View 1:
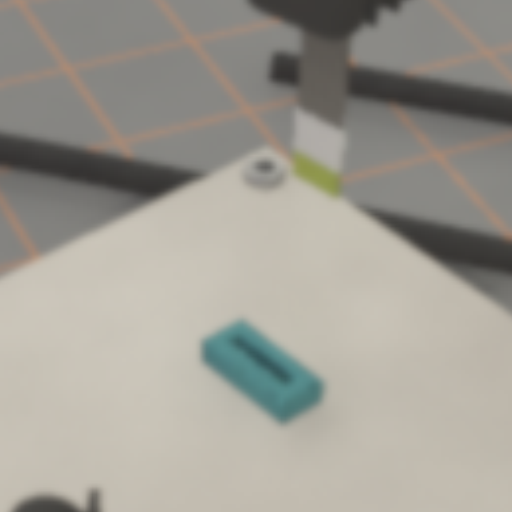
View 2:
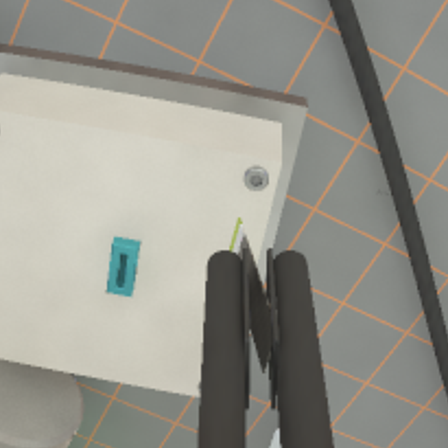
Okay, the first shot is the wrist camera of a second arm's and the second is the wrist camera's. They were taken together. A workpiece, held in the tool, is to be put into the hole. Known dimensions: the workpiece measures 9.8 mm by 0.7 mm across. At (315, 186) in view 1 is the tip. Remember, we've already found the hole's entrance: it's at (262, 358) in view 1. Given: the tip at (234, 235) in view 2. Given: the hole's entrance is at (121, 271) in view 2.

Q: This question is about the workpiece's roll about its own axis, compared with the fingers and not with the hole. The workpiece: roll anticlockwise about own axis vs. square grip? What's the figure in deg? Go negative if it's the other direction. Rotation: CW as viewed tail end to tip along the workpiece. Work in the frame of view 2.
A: -15
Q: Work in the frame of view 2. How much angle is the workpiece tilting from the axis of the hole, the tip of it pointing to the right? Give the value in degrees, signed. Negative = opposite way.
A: -8
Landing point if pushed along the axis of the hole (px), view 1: (314, 205)
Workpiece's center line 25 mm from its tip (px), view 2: (248, 279)
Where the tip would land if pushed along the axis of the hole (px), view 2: (235, 228)
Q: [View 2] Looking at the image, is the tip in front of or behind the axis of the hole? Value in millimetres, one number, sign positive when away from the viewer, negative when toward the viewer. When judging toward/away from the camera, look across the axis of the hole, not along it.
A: -21
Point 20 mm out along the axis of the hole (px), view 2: (108, 315)
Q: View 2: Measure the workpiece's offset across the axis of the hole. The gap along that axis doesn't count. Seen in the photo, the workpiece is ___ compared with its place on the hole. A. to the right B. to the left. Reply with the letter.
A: A
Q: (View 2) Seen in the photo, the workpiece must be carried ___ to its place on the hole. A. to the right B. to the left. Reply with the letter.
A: B
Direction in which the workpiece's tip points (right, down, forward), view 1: [-0.06, 0.81, 0.58]
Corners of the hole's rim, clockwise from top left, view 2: (120, 253), (127, 255), (123, 288), (116, 287)
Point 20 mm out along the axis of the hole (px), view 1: (268, 235)
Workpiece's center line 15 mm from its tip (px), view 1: (322, 84)
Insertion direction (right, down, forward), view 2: [0.05, -0.55, 0.83]
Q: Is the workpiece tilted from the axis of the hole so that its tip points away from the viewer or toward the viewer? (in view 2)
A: Away
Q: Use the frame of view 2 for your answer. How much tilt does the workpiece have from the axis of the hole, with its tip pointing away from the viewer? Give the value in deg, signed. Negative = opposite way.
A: 9
